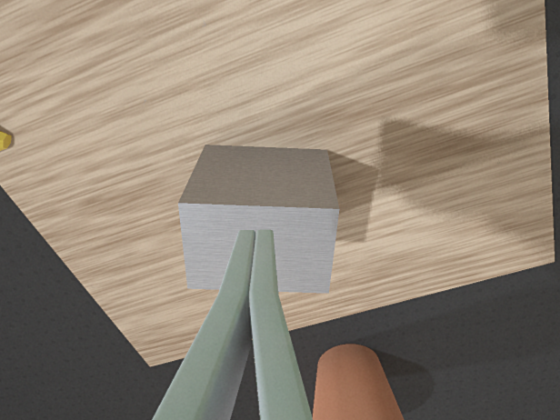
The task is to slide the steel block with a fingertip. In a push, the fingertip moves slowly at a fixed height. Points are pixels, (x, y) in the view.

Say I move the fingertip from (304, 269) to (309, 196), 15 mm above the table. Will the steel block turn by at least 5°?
Yes
